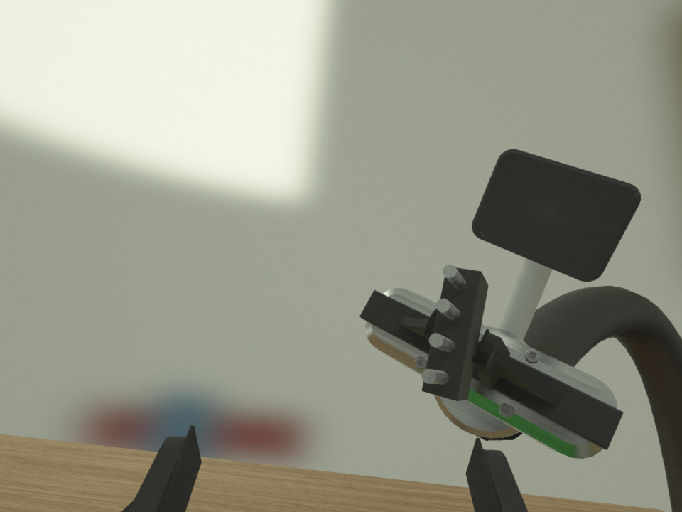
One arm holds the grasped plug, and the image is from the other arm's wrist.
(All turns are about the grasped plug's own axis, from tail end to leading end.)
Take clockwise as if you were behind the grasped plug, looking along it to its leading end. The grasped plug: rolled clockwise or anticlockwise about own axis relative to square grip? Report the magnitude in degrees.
15 degrees clockwise
